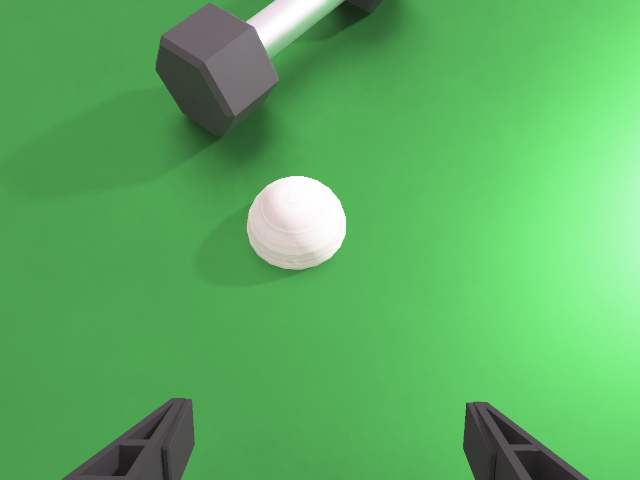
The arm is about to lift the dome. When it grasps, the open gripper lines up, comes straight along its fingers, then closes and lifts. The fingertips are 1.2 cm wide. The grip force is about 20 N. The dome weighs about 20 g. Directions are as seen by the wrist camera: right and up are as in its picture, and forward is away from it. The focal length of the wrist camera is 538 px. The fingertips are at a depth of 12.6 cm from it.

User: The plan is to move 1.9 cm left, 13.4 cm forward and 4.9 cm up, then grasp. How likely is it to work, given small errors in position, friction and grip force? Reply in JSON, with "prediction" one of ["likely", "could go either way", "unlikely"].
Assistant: {"prediction": "could go either way"}

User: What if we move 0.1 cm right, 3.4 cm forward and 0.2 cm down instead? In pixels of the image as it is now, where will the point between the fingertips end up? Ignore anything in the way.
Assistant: [329, 389]

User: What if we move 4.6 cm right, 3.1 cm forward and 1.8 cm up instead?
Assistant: [486, 325]

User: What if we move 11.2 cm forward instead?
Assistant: [324, 336]

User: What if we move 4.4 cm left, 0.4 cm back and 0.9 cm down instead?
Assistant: [133, 470]
